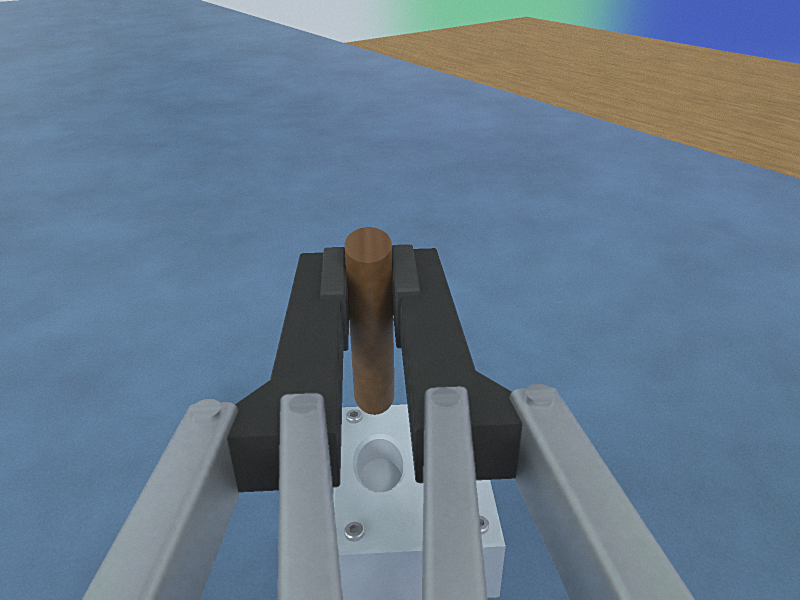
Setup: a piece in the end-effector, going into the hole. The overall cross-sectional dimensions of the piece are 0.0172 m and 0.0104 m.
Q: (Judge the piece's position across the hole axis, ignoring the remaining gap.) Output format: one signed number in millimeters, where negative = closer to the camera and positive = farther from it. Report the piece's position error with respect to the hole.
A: 0.8
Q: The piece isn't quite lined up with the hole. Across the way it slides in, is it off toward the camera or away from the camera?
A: away
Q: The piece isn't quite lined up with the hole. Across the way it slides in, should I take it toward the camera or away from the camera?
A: toward
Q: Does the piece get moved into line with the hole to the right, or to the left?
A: right
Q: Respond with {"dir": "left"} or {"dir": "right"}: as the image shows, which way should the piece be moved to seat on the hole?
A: {"dir": "right"}
